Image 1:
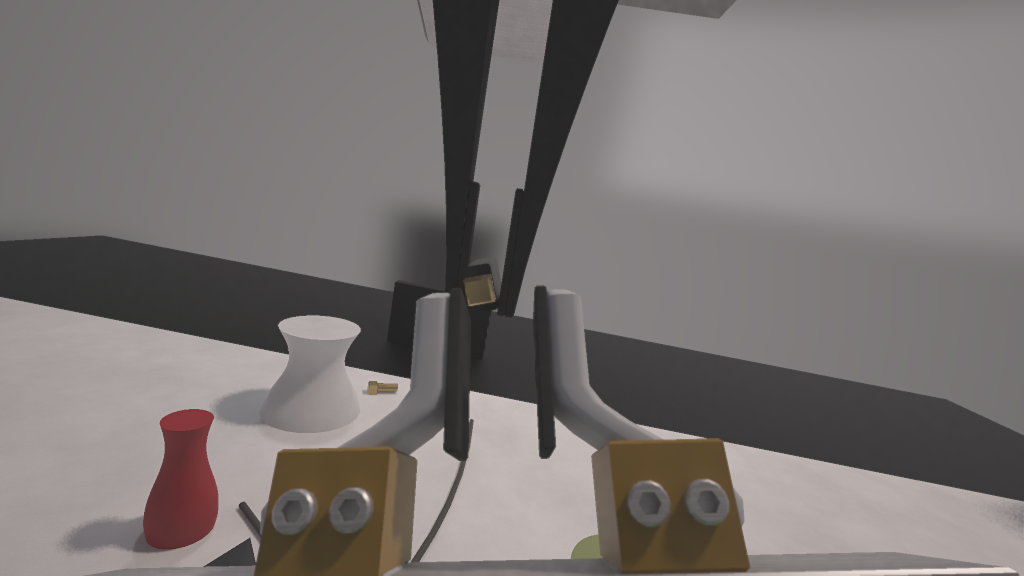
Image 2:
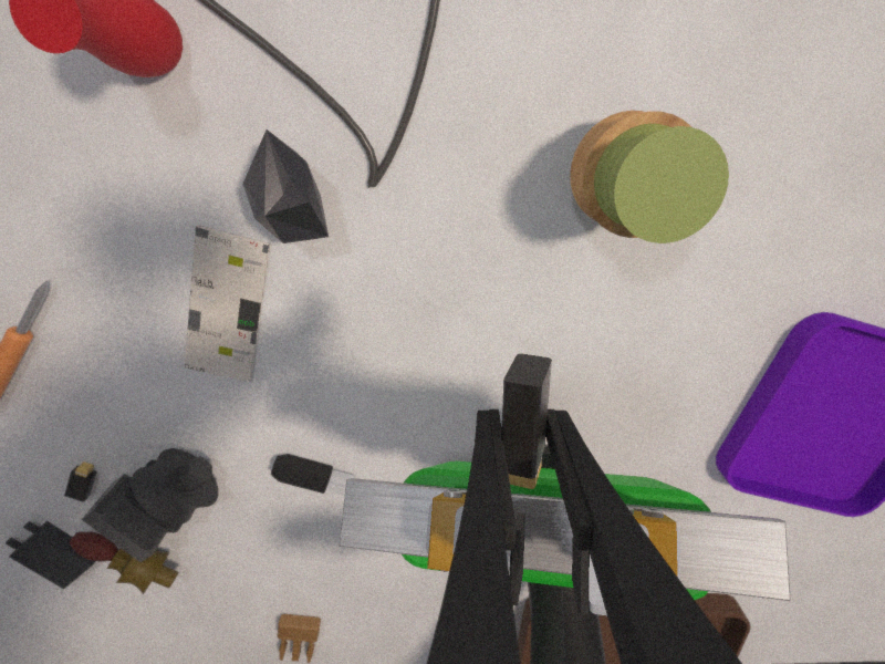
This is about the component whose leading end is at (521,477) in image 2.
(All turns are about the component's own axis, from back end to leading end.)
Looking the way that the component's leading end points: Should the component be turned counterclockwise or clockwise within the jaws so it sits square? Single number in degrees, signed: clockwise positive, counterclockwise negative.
-19.2

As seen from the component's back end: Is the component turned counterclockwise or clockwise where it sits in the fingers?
Clockwise
